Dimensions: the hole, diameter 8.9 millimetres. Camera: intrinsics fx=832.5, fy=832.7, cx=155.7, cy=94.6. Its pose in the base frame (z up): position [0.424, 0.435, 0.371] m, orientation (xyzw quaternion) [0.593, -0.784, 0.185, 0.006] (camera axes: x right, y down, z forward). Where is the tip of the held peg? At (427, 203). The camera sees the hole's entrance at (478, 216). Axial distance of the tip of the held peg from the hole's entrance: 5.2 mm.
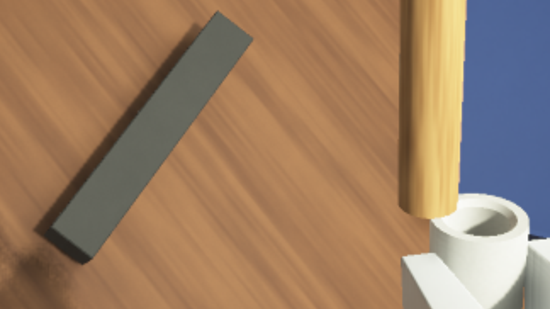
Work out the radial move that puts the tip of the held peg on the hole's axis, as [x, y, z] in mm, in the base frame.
[0.1, -9.4, -0.1]
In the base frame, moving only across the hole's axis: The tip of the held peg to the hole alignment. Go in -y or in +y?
-y
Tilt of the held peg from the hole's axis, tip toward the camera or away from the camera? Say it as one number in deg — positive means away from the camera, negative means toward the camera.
0
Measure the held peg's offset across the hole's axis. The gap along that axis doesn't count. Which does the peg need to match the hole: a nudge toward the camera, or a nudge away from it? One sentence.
It needs a nudge away from the camera.
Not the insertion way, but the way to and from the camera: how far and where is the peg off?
6.2 mm too close to the camera
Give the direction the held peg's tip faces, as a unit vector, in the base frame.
[-0.81, 0.00, -0.59]
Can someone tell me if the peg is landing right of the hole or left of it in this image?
It's landing left of it.
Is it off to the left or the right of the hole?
left
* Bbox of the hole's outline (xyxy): [447, 201, 510, 233]
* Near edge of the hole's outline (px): (478, 232)
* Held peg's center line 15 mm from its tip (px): (429, 107)
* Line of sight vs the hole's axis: 59°
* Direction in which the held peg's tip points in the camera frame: [0.10, 0.92, 0.38]
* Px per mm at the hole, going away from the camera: 3.5
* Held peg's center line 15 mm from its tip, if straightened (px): (429, 107)
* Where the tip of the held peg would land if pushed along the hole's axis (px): (426, 235)
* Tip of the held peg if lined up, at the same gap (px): (480, 185)
